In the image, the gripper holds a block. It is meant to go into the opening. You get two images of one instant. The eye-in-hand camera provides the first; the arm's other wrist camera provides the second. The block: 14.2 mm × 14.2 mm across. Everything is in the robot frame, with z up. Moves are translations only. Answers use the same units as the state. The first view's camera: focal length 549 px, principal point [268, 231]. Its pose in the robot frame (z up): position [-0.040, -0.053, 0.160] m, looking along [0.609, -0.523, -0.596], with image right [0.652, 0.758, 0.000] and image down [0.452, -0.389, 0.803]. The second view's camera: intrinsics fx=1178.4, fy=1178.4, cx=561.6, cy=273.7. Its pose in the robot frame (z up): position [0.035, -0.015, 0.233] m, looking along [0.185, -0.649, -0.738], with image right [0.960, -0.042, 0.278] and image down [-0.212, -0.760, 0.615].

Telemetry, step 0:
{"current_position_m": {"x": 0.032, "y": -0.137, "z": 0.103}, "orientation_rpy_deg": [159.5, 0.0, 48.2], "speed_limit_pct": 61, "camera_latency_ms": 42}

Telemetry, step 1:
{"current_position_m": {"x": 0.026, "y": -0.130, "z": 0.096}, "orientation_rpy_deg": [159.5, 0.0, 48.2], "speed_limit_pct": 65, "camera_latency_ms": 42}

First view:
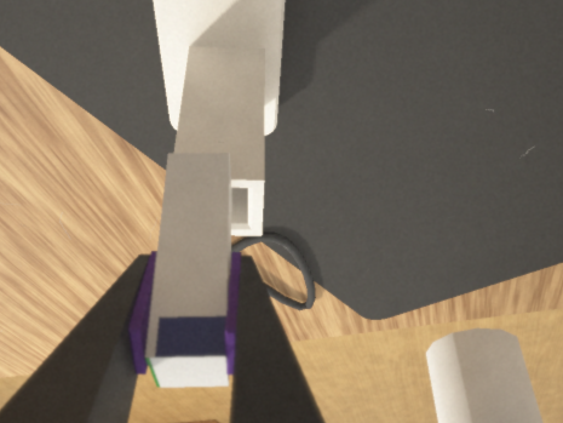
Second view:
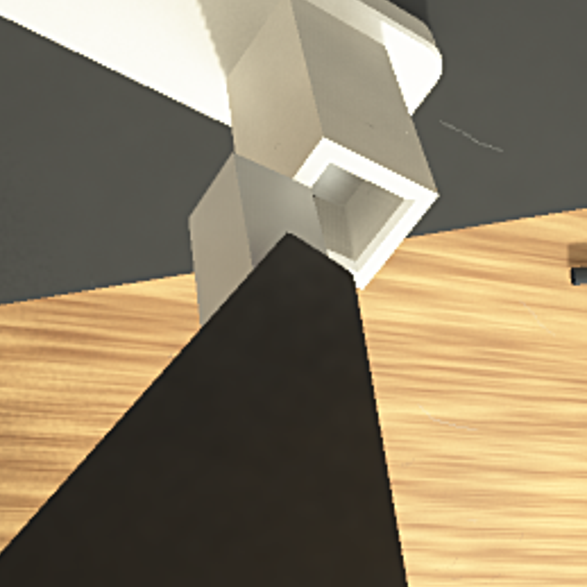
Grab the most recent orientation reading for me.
[159.5, 0.0, 48.2]
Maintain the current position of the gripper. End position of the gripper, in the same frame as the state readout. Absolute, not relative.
{"x": 0.026, "y": -0.130, "z": 0.096}
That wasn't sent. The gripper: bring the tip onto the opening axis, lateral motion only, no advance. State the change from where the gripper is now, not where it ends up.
{"x": 0.014, "y": -0.009, "z": 0.000}
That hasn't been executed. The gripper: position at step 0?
{"x": 0.032, "y": -0.137, "z": 0.103}
